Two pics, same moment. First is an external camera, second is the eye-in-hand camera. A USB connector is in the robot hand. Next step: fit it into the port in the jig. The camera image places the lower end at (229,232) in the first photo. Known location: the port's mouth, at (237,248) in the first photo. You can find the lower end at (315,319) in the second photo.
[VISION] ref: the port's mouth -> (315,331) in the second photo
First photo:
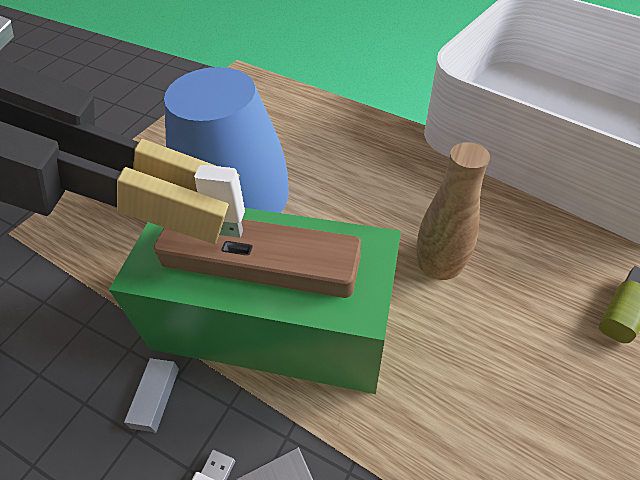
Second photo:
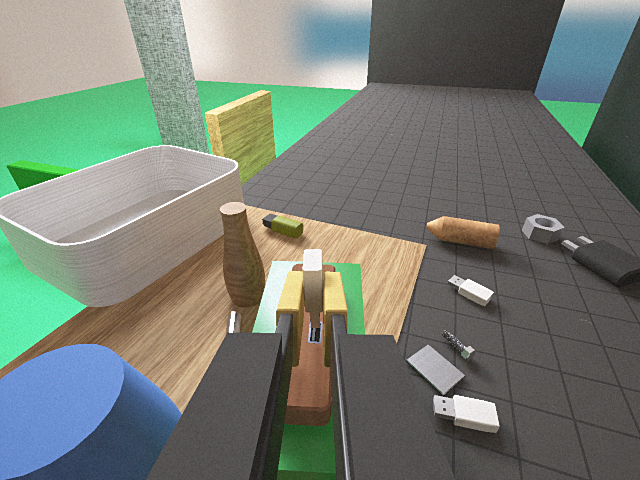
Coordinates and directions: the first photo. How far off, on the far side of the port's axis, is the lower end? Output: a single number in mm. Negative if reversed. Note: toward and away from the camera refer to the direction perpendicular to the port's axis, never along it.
0.6
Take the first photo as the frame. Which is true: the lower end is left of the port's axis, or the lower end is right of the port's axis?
Left
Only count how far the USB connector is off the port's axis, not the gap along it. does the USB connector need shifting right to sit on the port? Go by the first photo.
yes
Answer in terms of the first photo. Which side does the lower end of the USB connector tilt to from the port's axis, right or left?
Left
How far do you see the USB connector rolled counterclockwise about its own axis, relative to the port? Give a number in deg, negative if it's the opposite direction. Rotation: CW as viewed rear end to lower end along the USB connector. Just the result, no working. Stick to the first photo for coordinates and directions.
3.0
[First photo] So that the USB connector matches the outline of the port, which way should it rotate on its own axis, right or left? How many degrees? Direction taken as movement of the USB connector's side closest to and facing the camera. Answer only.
3.0° left
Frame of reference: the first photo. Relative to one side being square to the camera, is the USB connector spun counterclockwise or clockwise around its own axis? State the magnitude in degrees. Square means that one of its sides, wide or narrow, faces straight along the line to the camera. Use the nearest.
25.9° clockwise
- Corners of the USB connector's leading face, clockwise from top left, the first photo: (217,227), (243,230), (240,238), (214,234)
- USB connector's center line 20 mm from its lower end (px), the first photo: (222,201)
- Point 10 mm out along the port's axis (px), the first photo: (233,234)
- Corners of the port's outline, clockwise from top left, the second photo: (311,322), (320,322), (319,341), (309,341)
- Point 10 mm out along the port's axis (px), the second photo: (315,318)
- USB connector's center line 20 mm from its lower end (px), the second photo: (313,288)
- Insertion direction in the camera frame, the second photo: [0.01, 0.83, 0.56]
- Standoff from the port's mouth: 11.4 mm
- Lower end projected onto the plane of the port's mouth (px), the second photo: (315,334)
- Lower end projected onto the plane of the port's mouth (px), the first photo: (233,248)
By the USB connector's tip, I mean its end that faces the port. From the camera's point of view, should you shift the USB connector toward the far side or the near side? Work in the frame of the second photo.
The far side
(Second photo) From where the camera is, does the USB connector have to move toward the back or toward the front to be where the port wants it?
back
